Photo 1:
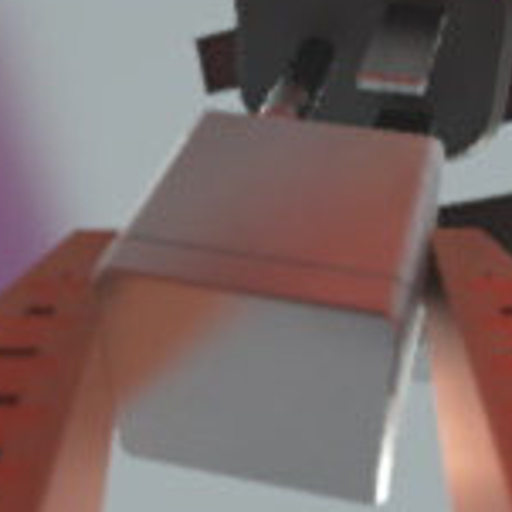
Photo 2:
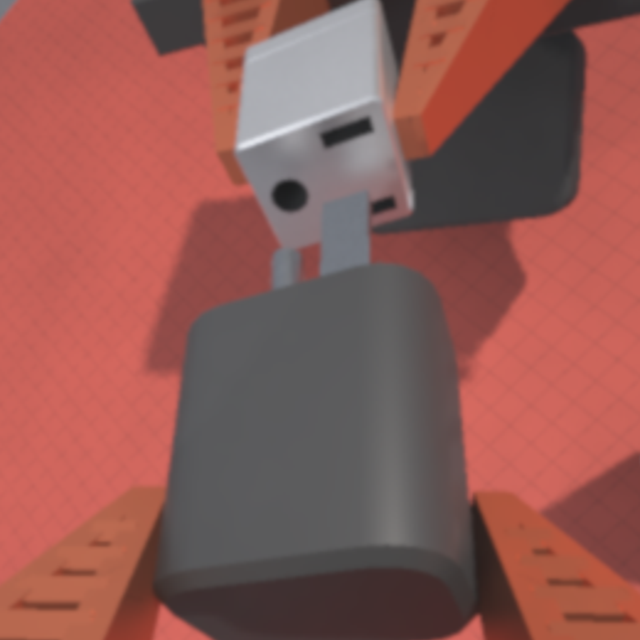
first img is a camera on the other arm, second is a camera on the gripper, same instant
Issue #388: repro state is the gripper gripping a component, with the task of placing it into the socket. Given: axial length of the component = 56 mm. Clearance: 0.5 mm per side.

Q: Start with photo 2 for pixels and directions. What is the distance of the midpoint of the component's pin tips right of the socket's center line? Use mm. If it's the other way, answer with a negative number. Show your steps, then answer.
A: Tip at (325, 247), socket at (326, 183)
Gap along the axis ≈ 10.7 mm
Pushed straight in, it lands at (326, 196)
Its miss has a component of 0.2 px right
Scale that way ≈ 6.74 px/mm
Offset = 0.2 / 6.74 = 0.0 mm
Answer: 0.0
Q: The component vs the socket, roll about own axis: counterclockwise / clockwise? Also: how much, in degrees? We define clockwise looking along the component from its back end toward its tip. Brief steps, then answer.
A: Across its tip, its midline runs from (273, 263) to (381, 230)
Matched to the socket, that would run from (273, 263) to (381, 230)
So it's rolled about 0°
Answer: 0°
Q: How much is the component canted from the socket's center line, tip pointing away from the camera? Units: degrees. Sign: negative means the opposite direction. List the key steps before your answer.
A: Tip at (325, 247)
50 mm back along its center line: (319, 568)
If it were straight, that would be at (320, 569)
The difference has a component of 1.0 px closer to the camera
At about 3.56 px/mm, that's 1.0 / 3.56 = 0.3 mm
Its back end leans asin(0.3 / 50) = 0° that way
Answer: 0
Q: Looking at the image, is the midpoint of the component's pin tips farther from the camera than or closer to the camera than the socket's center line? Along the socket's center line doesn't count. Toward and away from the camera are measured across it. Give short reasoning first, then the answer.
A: Photo 2: tip at (325, 247), socket at (326, 183)
Photo 1: tip at (333, 139), socket at (316, 215)
Let g be the gap along the axis, d the offset away from photo 2's camera, and s the offset to the right in photo 2
s ≈ 0.0 mm
In photo 2 it looks 8.0 mm out along the axis: 0.6 g + 0.8 d = 8.0
In photo 1 it looks -1.2 mm across the axis (right is positive): -0.6 d + 0.8 s = -1.2
Solving: g = 10.7 mm, d = 2.0 mm
Answer: Farther
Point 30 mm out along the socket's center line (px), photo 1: (372, 73)
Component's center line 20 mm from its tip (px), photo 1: (369, 55)
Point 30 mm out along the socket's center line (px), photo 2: (323, 342)
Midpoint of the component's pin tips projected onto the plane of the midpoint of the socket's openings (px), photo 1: (309, 196)
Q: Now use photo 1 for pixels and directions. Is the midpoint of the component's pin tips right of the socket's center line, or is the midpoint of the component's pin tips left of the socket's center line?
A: Left
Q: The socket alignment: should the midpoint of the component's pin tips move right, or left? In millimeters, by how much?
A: 1.2 mm right
